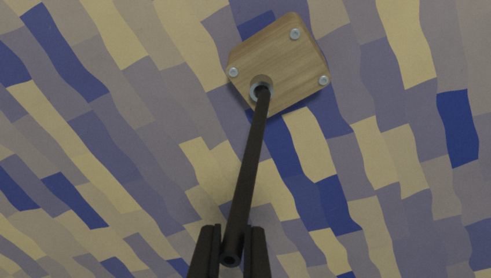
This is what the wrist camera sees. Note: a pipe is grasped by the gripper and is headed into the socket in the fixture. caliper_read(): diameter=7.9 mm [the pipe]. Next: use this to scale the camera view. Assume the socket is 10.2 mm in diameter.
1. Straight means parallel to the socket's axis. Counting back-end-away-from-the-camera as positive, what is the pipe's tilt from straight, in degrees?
-4 degrees

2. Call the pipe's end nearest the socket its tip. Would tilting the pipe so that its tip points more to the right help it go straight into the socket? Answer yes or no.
no

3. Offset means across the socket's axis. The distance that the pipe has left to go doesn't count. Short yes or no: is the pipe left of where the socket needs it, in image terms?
No

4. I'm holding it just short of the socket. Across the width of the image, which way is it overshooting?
To the right.

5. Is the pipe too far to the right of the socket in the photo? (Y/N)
Y
